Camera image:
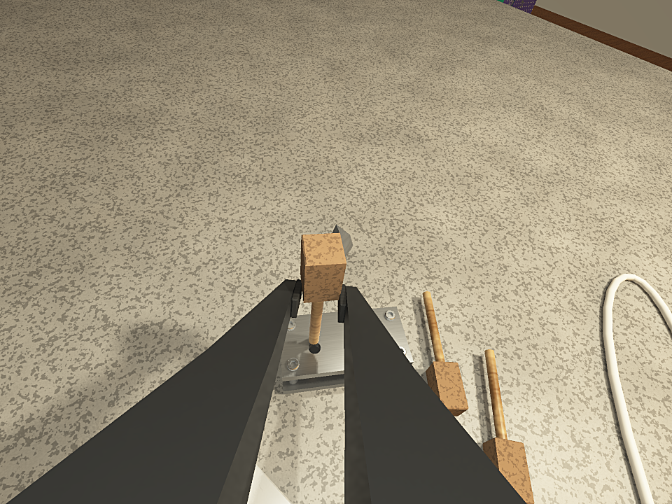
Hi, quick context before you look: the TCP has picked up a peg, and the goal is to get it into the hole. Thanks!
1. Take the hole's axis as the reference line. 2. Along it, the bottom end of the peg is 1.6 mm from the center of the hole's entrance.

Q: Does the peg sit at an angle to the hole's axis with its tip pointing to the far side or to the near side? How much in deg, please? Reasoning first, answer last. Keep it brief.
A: Tip at [313, 339]
50 mm back along its center line: [319, 283]
If it were straight, that would be at [319, 283]
The difference has a component of 0.0 px to the near side
At about 2.15 px/mm, that's 0.0 / 2.15 = 0.0 mm
Its top leans asin(0.0 / 50) = 0° that way
Answer: 0°
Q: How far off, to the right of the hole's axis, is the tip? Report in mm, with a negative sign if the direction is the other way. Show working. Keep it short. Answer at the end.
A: Tip at [313, 339], hole at [314, 347]
Gap along the axis ≈ 1.6 mm
Pushed straight in, it lands at [313, 341]
Its miss has a component of 1.8 px left
Scale that way ≈ 2.0 px/mm
Offset = 1.8 / 2.0 = 0.9 mm
Answer: -0.9
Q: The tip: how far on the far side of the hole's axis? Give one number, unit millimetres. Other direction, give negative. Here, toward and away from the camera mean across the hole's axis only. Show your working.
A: Tip at [313, 339], hole at [314, 347]
Gap along the axis ≈ 1.6 mm
Pushed straight in, it lands at [313, 341]
Its miss has a component of 6.6 px to the far side
Scale that way ≈ 1.89 px/mm
Offset = 6.6 / 1.89 = 3.5 mm
Answer: 3.5
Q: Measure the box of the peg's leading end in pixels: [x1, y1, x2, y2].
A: [308, 335, 318, 344]
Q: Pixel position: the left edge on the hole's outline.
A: [308, 347]
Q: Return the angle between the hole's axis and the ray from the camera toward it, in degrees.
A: 24°
